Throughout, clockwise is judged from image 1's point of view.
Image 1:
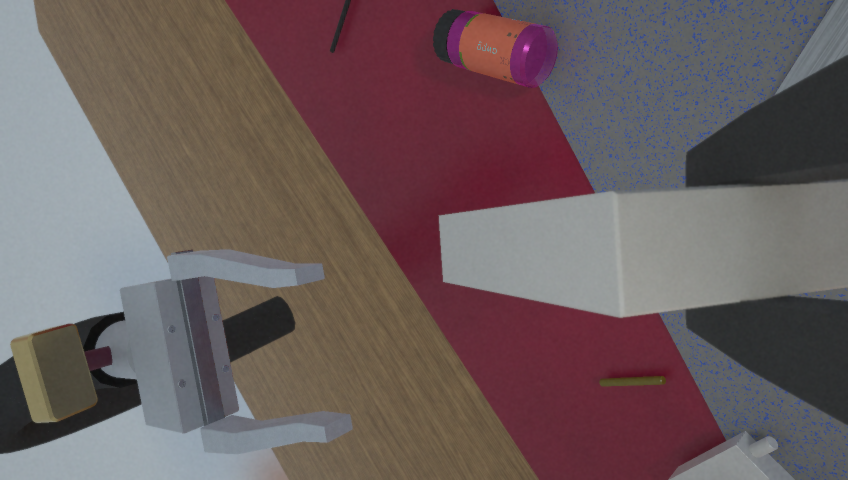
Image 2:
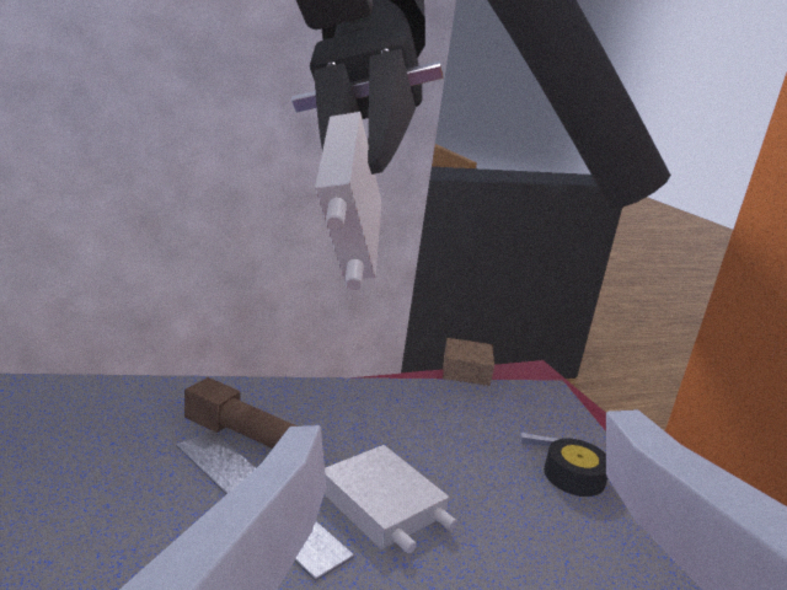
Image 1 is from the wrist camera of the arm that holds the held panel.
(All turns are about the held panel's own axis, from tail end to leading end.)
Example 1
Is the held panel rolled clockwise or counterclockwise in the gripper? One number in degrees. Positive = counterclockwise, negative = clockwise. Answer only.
4
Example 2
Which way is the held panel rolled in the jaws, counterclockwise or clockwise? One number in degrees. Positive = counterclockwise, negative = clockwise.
4
